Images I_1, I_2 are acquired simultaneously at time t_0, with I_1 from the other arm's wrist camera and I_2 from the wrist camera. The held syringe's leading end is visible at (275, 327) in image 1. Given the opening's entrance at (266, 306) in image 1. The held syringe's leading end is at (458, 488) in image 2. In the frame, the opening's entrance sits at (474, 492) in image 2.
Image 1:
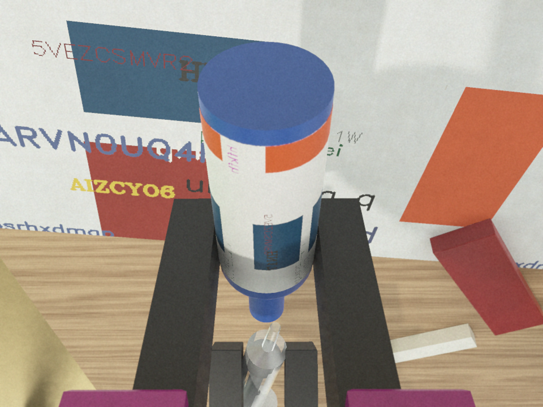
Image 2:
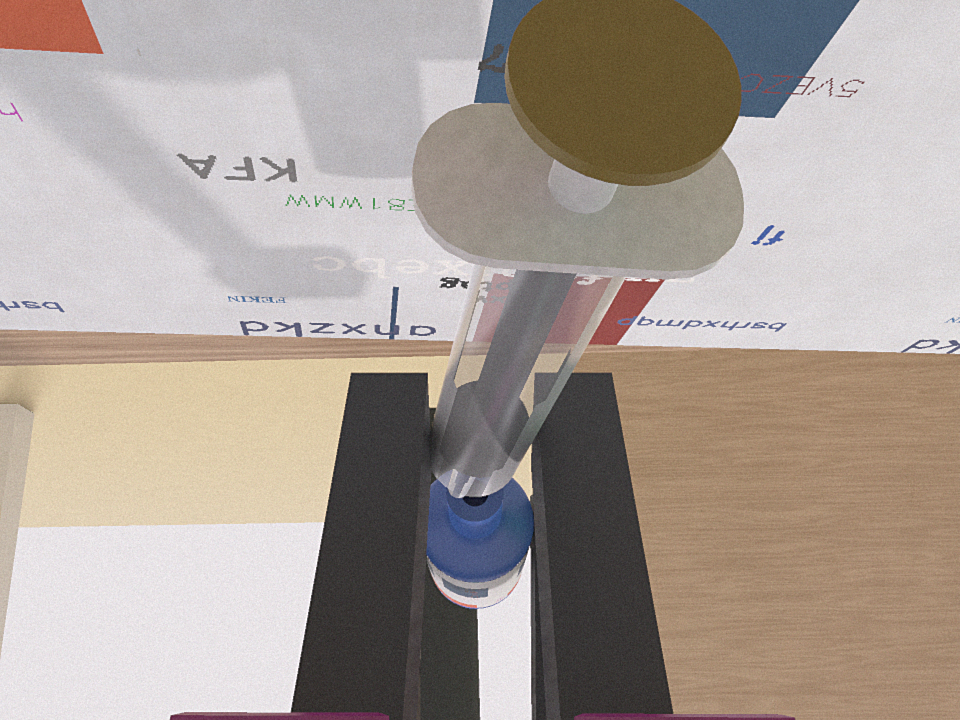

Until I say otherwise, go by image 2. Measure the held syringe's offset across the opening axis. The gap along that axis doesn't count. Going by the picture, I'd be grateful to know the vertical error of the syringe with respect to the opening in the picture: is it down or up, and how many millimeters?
Down, 2 mm

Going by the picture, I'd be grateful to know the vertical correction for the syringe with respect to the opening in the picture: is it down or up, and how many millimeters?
Up, 2 mm

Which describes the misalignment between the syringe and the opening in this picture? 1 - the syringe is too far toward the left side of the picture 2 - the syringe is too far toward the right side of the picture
1

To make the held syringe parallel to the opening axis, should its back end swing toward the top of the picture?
No

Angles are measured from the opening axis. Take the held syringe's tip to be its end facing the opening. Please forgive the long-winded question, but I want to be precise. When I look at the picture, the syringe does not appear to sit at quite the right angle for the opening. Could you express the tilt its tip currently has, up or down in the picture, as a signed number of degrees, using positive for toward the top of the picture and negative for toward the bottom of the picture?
-4°

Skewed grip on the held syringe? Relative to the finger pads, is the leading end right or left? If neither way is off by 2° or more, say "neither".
Left

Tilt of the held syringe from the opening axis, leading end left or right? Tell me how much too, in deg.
8° left
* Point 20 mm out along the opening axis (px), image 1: (266, 332)
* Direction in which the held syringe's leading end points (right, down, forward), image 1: [0.13, -0.56, -0.82]
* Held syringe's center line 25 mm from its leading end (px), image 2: (475, 445)
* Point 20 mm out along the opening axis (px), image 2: (474, 468)
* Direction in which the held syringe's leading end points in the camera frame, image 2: [-0.12, 0.40, 0.91]
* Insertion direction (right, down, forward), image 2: [0.01, 0.34, 0.94]
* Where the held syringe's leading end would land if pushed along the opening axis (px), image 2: (459, 501)
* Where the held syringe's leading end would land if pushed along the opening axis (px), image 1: (275, 311)

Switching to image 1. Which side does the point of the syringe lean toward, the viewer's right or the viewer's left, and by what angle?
The viewer's right, 8°
